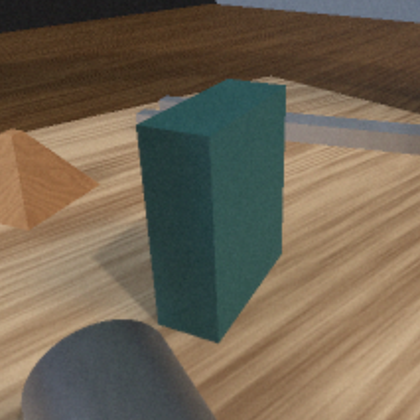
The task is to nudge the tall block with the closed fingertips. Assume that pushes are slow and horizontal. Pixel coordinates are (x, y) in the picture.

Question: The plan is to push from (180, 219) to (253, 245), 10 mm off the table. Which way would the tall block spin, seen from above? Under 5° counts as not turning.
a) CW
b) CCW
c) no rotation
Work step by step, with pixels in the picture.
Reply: In the picture, it goes mostly right.
The center of mass is at (223, 202). Projected to the push's height, it's at (225, 264).
The push's line passes above the center of mass.
Pushing right, above the center of mass, turns it clockwise.
Answer: a
